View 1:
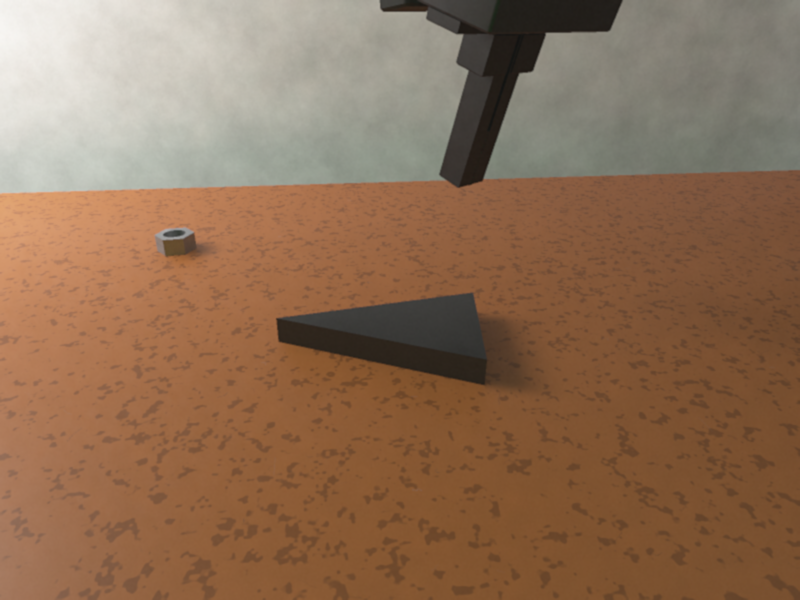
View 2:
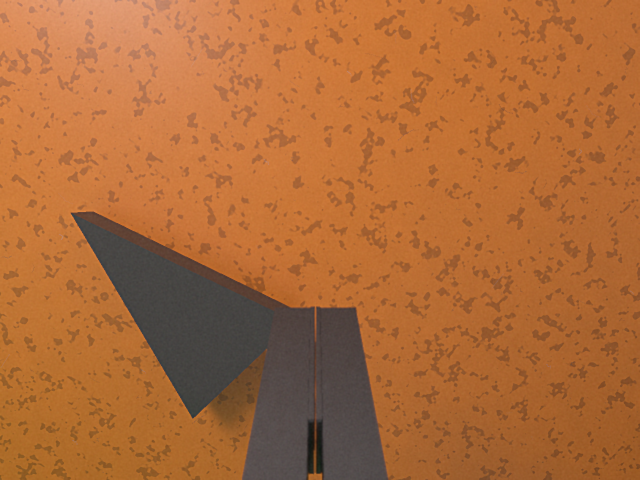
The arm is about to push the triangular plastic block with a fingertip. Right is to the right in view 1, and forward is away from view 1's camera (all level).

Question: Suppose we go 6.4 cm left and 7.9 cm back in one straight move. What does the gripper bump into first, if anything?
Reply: Nothing
